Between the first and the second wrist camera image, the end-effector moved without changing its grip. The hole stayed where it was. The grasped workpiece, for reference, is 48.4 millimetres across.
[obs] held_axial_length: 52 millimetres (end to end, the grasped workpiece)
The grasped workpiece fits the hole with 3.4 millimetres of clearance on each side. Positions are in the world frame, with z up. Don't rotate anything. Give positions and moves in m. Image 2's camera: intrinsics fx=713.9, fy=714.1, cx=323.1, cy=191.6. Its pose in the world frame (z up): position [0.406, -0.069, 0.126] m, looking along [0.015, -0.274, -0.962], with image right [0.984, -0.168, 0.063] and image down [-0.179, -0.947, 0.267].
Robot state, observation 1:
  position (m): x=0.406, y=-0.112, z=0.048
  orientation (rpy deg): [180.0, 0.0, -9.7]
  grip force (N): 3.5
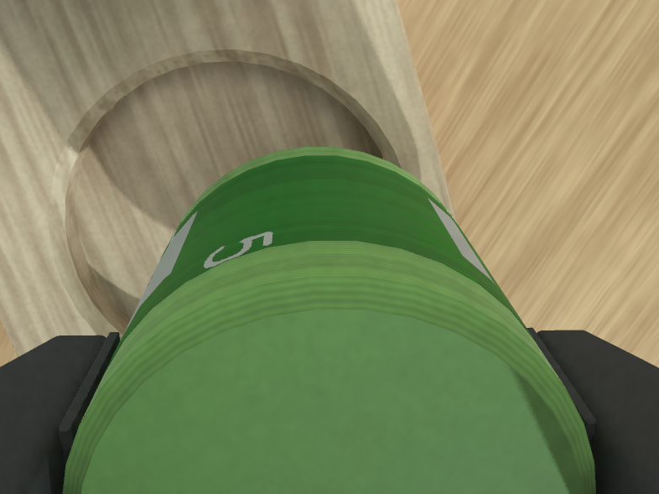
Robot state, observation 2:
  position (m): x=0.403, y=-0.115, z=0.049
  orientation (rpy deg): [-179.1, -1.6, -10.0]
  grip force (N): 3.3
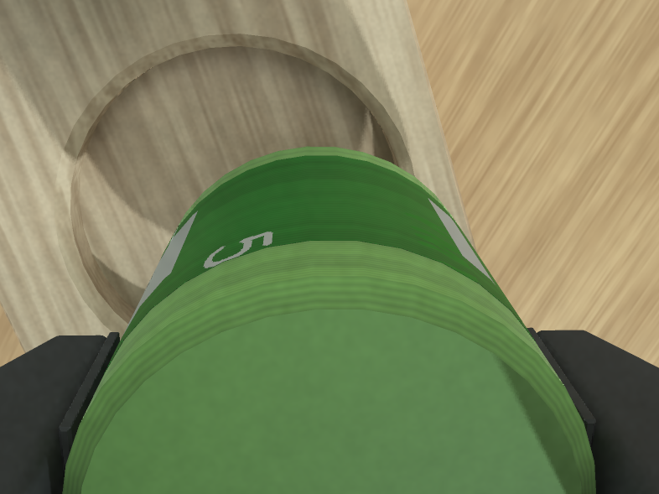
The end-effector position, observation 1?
x=0.406, y=-0.112, z=0.048
